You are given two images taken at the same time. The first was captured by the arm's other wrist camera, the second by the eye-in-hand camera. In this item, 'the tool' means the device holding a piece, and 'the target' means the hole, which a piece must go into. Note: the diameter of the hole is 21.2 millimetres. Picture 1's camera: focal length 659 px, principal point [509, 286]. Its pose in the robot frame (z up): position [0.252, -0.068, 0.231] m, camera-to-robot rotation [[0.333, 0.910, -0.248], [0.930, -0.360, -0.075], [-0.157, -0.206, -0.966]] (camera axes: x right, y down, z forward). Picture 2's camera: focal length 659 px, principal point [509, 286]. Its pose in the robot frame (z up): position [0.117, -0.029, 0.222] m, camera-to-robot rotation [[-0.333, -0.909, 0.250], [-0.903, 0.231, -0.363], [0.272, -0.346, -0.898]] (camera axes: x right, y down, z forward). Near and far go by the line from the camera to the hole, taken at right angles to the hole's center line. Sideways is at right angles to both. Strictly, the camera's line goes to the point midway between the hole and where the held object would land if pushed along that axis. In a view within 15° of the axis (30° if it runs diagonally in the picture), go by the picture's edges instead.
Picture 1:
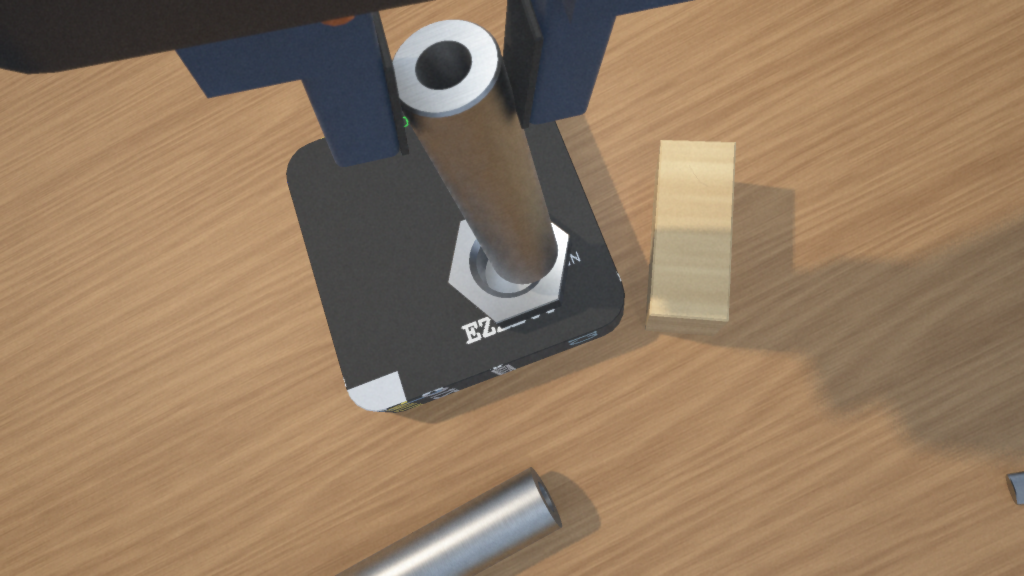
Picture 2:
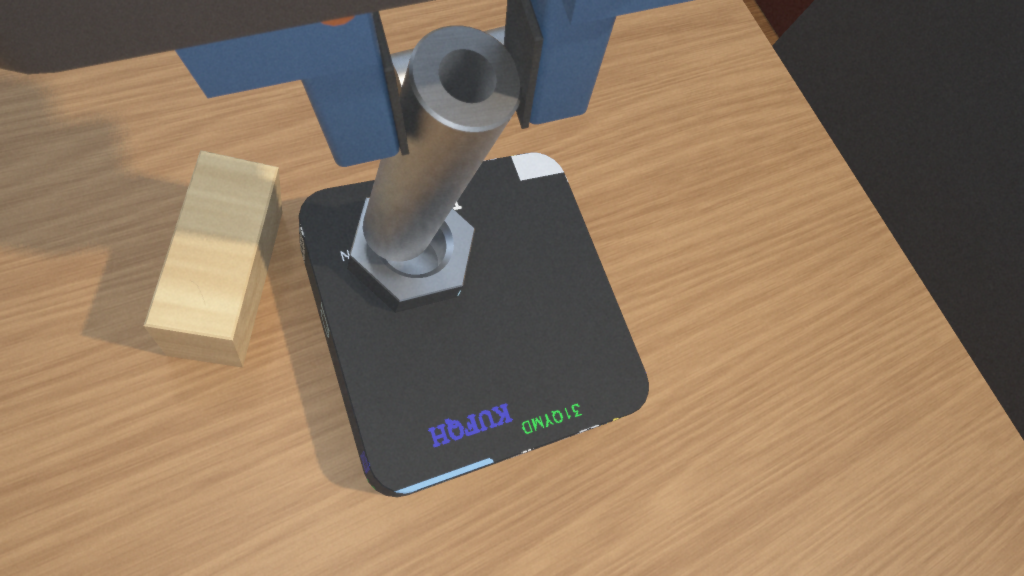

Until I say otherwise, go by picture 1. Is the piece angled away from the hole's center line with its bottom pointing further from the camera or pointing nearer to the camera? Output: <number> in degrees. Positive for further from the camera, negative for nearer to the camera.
-7

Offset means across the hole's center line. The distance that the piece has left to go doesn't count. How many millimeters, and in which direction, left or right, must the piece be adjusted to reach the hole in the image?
5.5 mm, left

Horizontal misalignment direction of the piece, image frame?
right
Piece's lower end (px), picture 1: [523, 251]
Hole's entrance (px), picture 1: [507, 259]
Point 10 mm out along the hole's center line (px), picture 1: [502, 251]
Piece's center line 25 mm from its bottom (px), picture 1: [508, 216]
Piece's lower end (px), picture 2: [397, 228]
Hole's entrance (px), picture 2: [414, 241]
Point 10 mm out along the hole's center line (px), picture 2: [419, 227]
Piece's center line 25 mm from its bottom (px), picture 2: [410, 199]
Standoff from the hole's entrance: 8.0 mm
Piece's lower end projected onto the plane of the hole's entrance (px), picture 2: [394, 239]
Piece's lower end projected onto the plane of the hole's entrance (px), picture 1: [527, 258]

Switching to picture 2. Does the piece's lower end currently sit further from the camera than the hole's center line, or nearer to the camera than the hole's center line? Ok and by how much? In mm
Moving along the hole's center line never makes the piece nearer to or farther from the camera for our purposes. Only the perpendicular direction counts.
1.4 mm nearer

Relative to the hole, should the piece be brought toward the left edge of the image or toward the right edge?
It should be brought toward the right edge.

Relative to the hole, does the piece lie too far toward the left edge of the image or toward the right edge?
It lies too far toward the left edge.
